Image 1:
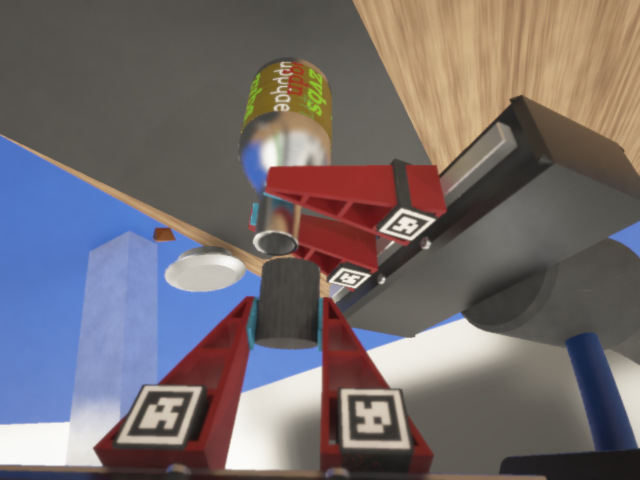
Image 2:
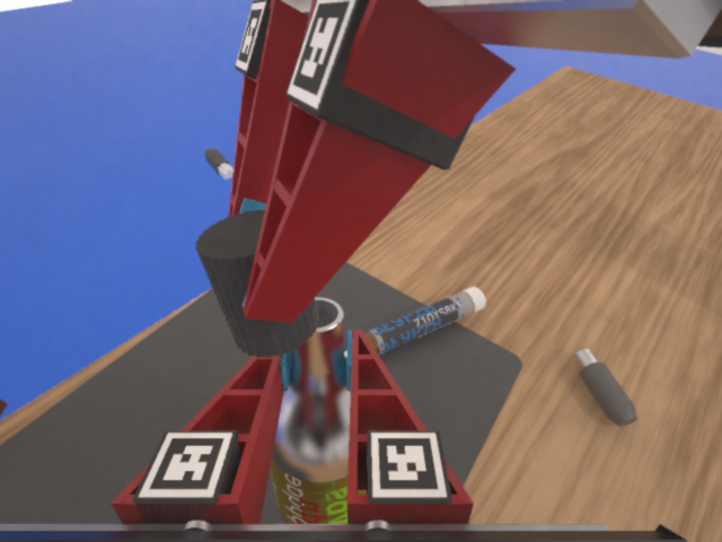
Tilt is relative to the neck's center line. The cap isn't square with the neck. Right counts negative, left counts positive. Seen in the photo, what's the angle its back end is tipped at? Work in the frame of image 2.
7.6°
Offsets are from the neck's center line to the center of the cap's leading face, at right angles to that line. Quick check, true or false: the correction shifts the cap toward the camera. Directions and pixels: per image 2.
False
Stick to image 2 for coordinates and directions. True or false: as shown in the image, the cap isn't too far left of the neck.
False
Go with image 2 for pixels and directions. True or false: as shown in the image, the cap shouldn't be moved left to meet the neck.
True
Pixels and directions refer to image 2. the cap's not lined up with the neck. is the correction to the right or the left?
to the right
